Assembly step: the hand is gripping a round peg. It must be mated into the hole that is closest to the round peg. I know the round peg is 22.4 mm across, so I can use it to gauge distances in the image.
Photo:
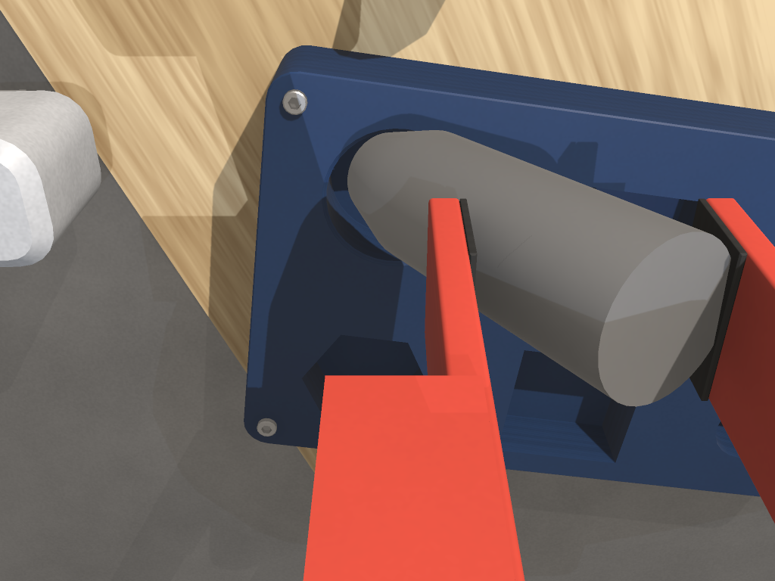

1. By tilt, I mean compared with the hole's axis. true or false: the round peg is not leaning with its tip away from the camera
false
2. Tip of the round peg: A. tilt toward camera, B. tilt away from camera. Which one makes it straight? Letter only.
A
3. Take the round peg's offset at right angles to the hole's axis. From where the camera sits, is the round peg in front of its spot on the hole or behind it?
in front
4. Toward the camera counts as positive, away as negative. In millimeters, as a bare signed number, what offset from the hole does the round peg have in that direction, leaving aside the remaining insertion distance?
9.6
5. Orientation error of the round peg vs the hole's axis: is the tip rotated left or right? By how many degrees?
31 degrees left
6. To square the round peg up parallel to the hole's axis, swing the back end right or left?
Left
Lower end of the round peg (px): [385, 175]
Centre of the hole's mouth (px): [396, 200]
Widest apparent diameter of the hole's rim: 141 px
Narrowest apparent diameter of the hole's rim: 129 px
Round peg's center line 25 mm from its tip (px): [468, 218]
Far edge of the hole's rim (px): [396, 262]
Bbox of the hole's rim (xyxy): [326, 132, 466, 262]
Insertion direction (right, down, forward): [0.00, -0.49, 0.87]
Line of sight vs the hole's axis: 23 degrees
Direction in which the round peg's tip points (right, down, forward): [-0.52, -0.37, 0.77]
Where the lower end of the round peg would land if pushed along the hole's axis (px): [385, 154]
